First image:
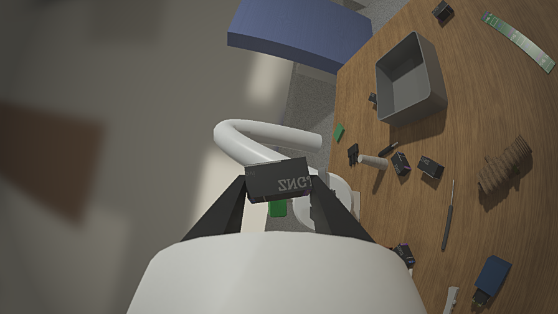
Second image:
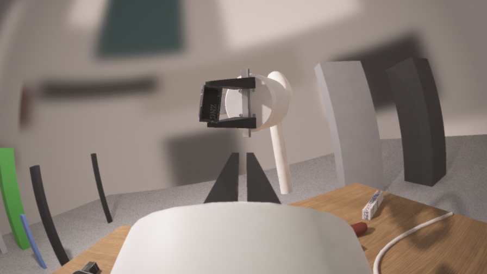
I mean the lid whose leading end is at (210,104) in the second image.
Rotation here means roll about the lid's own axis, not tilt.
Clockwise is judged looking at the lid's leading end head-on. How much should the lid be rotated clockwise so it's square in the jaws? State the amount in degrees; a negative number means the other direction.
-8.6
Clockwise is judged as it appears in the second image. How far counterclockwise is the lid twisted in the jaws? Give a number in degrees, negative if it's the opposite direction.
-8.6
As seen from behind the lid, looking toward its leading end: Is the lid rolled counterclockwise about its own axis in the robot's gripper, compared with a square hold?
yes
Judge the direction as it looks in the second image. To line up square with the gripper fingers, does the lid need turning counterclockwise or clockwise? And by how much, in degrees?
counterclockwise, 8.6°
